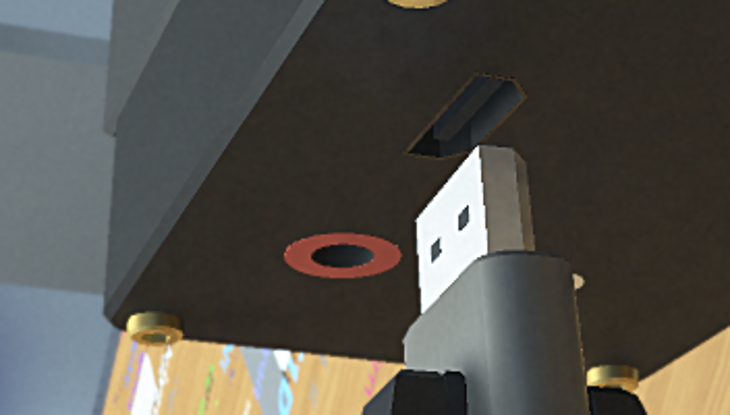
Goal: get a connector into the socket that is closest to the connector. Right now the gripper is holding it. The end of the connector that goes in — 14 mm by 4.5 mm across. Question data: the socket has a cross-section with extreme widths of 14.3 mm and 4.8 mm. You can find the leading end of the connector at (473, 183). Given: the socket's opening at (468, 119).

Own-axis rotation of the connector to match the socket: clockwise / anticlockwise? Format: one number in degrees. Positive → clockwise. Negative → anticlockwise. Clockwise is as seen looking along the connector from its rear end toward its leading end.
3
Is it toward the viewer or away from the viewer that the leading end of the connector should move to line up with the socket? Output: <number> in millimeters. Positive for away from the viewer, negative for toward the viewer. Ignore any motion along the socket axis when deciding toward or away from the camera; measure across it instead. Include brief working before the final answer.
Leading end at (473, 183), socket at (468, 119)
Gap along the axis ≈ 6.9 mm
Pushed straight in, it lands at (468, 101)
Its miss has a component of 17.7 px toward the viewer
Scale that way ≈ 5.75 px/mm
Offset = 17.7 / 5.75 = 3.1 mm
Answer: 3.1
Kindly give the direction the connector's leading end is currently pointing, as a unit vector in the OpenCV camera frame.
[-0.02, -0.84, 0.55]
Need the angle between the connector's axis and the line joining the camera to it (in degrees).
66
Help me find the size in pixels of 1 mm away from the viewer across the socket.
5.6
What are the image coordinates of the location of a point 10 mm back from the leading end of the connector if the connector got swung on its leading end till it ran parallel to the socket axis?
(481, 311)
